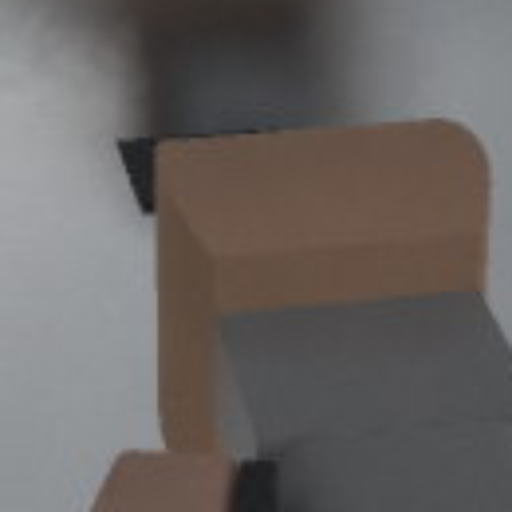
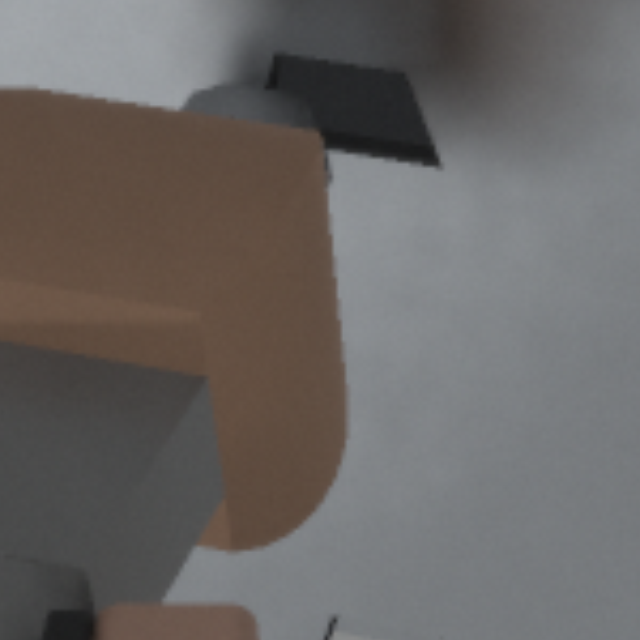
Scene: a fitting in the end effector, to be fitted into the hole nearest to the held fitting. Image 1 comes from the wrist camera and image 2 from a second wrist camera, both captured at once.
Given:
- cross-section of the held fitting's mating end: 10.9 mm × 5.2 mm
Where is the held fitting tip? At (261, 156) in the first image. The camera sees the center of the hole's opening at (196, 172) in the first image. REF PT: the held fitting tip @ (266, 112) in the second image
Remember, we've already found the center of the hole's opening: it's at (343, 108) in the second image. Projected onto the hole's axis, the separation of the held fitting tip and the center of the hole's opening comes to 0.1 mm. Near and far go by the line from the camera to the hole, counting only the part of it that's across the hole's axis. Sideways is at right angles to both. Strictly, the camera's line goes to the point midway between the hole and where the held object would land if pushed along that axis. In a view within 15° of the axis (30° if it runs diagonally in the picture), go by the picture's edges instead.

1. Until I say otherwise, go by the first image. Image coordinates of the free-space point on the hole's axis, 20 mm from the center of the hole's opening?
(241, 294)
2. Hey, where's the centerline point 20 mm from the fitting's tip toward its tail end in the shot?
(312, 275)
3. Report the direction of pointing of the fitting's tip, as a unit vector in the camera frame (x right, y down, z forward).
[-0.21, -0.39, 0.90]
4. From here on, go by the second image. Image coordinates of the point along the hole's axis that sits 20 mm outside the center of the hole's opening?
(225, 288)
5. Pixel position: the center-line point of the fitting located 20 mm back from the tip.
(143, 291)
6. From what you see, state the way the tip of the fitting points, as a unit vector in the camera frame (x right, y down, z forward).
[0.28, -0.62, 0.74]
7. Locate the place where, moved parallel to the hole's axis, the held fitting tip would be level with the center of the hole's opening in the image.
(267, 111)
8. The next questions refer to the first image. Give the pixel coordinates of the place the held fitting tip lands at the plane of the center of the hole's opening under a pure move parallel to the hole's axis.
(261, 155)
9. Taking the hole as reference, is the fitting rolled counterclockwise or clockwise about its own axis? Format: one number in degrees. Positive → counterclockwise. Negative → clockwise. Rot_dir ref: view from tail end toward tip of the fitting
1
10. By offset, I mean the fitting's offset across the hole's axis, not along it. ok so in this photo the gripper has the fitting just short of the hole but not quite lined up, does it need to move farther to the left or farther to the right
farther to the left
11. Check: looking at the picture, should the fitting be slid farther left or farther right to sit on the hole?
Farther left
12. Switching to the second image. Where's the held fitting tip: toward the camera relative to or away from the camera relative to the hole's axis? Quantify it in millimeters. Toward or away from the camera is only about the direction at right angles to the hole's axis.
3.8 mm away
